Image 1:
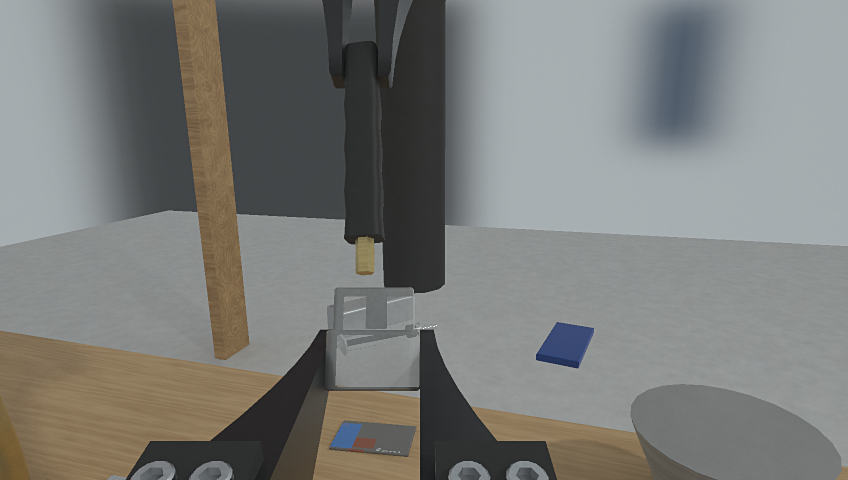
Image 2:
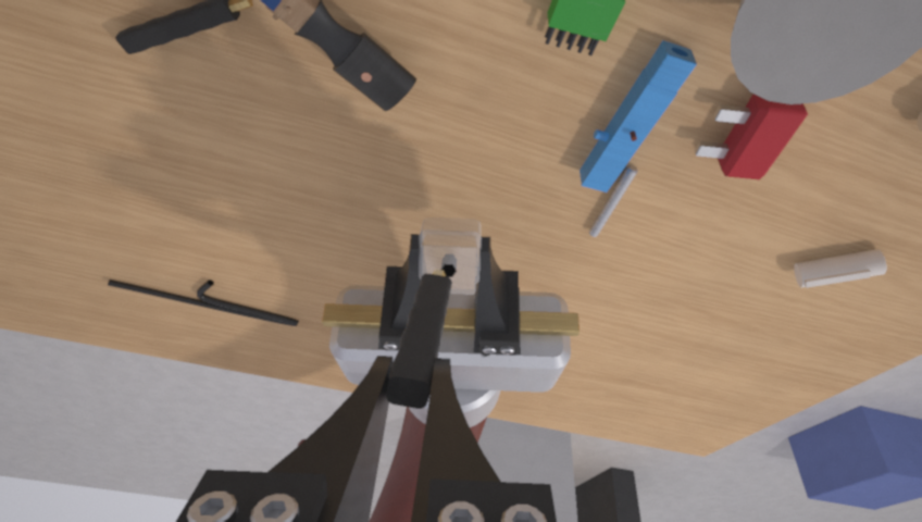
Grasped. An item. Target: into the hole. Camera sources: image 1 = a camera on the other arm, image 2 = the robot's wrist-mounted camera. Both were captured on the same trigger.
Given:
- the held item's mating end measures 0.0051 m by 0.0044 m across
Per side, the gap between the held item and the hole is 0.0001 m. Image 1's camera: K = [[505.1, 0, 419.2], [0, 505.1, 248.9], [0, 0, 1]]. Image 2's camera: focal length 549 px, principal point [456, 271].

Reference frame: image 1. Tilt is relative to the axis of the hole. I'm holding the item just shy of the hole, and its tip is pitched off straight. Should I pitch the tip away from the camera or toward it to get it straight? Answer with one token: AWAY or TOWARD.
AWAY
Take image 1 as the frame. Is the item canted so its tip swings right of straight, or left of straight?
Right
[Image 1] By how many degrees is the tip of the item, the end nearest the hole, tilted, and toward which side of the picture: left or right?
2° to the right
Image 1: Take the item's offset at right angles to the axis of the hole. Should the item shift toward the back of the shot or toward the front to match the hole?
Toward the front
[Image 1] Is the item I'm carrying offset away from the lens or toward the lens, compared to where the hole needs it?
It's offset away from the lens.
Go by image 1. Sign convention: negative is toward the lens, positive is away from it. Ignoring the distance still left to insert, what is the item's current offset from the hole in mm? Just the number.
1
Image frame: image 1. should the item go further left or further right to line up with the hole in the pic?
further right
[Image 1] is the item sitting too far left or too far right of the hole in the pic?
too far left
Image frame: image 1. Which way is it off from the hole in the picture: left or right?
Left
